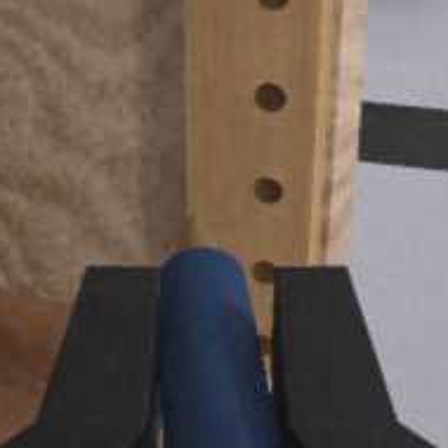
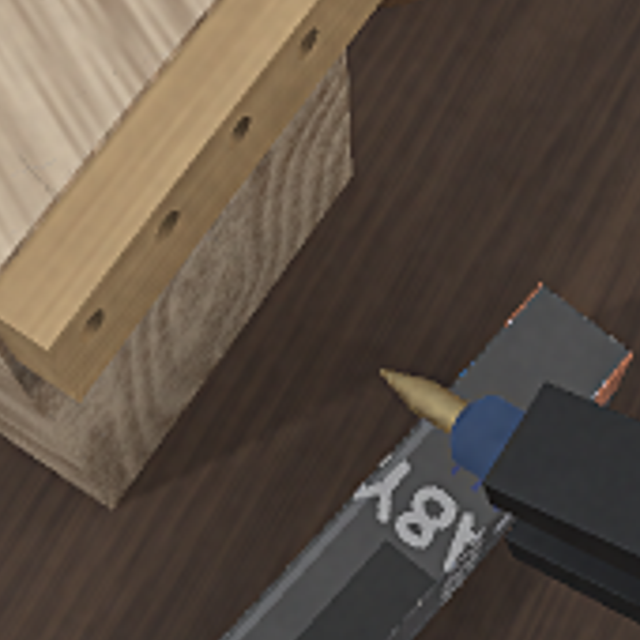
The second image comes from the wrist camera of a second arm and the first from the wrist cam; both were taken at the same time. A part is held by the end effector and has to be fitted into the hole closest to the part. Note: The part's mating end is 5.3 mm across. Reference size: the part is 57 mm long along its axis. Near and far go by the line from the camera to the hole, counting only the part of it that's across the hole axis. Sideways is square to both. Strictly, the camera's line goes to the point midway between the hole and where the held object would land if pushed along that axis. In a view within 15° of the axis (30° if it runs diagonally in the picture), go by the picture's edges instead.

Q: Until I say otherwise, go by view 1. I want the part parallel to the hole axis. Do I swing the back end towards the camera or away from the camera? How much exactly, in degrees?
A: Away, 14°

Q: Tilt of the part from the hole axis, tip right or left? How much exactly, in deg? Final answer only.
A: Left, 16°

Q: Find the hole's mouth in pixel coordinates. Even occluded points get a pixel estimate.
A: (270, 97)

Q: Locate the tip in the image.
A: (192, 215)

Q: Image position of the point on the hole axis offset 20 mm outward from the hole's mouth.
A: (242, 156)

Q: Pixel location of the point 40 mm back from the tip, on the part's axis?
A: (215, 398)

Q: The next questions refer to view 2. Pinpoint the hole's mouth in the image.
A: (167, 226)

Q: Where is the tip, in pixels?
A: (382, 371)

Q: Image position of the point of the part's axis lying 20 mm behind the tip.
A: (488, 436)

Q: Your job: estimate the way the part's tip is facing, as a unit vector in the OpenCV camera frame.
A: [-0.71, -0.39, 0.58]

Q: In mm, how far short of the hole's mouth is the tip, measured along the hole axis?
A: 39.3 mm

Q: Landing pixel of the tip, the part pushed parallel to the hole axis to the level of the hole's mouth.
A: (164, 240)

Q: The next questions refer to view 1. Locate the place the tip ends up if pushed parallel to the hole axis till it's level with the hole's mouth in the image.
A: (257, 89)

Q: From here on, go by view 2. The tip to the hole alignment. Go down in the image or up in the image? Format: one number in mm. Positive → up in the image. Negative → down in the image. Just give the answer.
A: 2.0

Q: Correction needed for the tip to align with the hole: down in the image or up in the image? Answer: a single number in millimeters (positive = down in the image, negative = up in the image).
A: -2.0
